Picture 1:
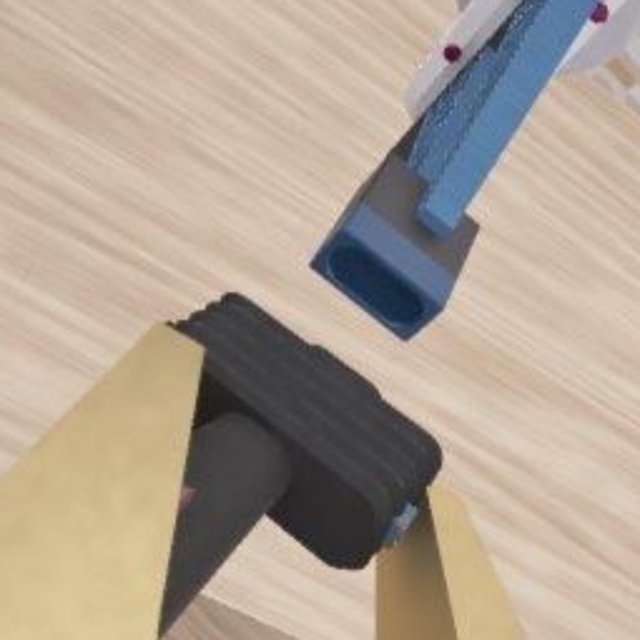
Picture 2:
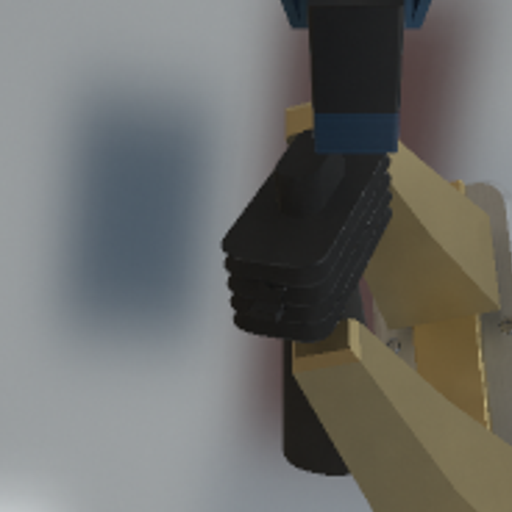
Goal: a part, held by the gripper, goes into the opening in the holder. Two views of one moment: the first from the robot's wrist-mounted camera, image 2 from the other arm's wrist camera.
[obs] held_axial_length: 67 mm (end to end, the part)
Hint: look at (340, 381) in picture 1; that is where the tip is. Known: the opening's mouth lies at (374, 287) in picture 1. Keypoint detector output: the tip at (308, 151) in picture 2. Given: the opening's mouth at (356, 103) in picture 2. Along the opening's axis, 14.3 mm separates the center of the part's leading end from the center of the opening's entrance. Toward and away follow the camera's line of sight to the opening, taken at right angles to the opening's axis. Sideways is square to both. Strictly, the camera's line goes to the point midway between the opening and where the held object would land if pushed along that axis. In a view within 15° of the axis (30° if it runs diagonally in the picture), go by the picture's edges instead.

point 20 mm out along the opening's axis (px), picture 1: (332, 365)
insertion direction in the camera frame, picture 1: [0.33, -0.60, 0.73]
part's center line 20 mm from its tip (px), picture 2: (317, 251)
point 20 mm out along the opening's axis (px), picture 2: (356, 194)
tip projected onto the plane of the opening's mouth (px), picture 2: (304, 84)
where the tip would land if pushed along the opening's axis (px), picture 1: (369, 327)

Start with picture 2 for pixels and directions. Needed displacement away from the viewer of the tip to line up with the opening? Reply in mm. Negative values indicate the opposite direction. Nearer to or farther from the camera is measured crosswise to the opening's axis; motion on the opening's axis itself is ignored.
-4.6

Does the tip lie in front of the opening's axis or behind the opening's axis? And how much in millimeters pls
4.6 mm behind

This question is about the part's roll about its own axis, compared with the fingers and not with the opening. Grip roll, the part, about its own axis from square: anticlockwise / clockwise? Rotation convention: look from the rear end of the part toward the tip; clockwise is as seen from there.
anticlockwise

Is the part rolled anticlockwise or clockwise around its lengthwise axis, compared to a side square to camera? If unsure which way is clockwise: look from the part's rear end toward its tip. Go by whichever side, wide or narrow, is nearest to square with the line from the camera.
anticlockwise

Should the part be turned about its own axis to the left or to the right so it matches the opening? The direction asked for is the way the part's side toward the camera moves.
right

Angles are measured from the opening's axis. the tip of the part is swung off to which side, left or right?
left

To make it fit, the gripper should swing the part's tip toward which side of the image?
Right

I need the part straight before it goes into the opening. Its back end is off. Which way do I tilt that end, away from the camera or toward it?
Away from the camera.

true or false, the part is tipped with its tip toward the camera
false

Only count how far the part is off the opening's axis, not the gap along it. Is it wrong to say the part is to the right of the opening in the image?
Yes

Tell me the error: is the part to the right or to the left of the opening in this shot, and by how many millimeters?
To the left, 7.8 millimeters

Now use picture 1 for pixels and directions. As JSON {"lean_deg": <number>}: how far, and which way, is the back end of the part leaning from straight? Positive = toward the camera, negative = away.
{"lean_deg": 7}

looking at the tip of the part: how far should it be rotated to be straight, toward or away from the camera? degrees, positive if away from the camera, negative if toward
-7°
